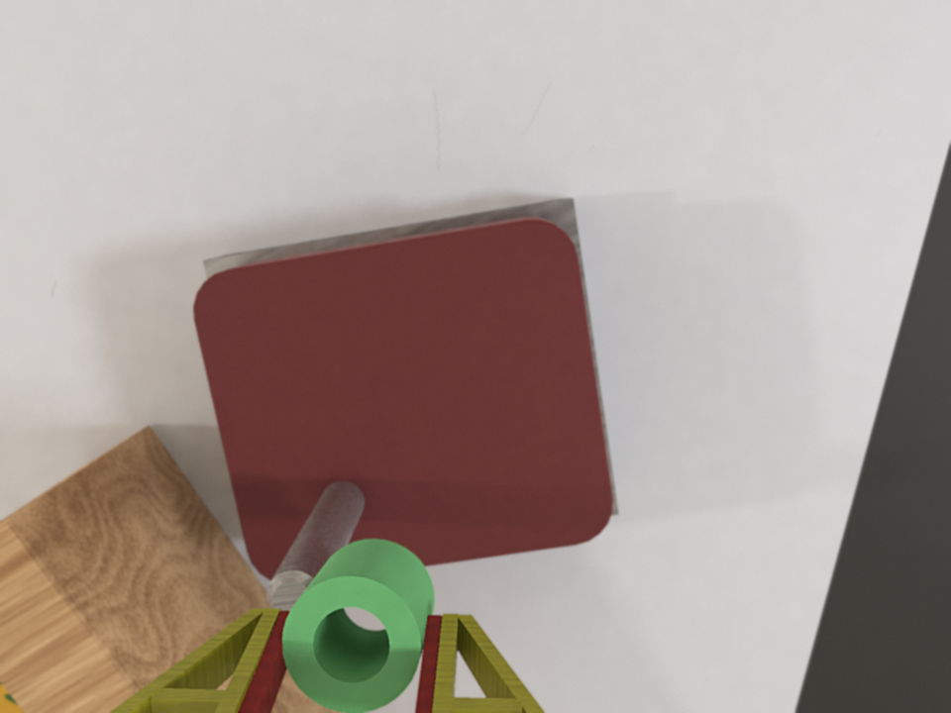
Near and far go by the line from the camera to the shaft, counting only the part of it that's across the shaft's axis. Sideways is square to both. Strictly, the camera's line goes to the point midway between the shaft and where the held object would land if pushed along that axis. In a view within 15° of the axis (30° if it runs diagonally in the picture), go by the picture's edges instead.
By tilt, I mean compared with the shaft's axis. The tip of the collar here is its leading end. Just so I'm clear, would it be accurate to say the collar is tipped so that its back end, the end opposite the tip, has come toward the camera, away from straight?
Yes
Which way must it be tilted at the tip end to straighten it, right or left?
left
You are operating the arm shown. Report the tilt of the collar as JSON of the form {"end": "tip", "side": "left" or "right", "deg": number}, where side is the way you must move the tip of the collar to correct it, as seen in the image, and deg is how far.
{"end": "tip", "side": "left", "deg": 4}
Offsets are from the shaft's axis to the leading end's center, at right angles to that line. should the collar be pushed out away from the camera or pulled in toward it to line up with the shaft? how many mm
pushed out away from the camera, 7.1 mm
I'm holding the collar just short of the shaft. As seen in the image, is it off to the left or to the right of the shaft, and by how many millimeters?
To the right, 10.4 mm
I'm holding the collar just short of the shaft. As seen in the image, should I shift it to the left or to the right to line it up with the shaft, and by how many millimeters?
To the left, 10.4 mm
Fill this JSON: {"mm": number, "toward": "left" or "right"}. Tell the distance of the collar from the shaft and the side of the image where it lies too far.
{"mm": 10.4, "toward": "right"}
